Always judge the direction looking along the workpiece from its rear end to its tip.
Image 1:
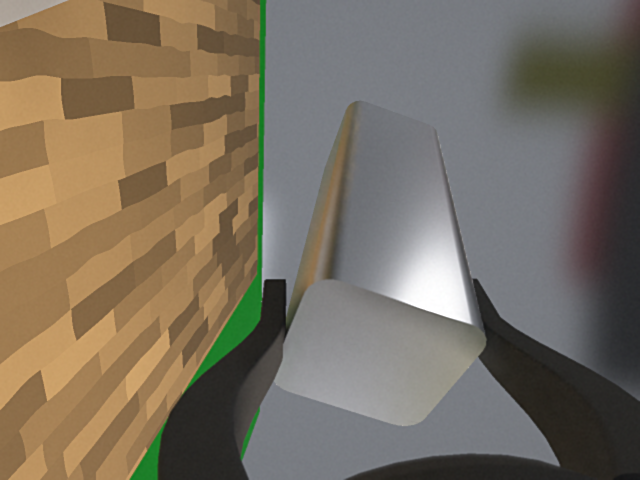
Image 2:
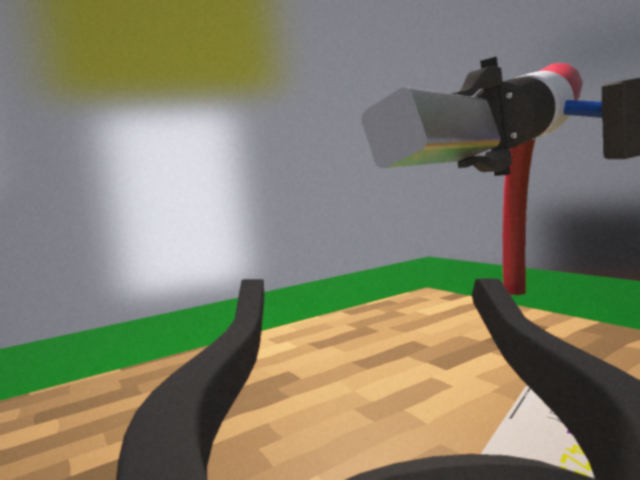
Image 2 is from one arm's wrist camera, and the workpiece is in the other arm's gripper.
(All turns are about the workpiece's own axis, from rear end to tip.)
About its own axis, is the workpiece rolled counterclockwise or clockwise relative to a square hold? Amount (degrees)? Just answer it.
15.9 degrees clockwise
